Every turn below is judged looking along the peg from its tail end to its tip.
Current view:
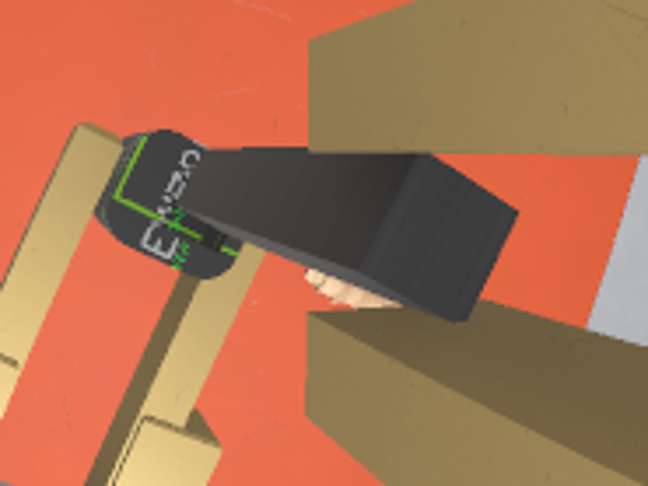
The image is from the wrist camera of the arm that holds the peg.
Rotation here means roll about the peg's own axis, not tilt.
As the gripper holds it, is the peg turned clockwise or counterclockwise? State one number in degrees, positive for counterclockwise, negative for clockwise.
-29
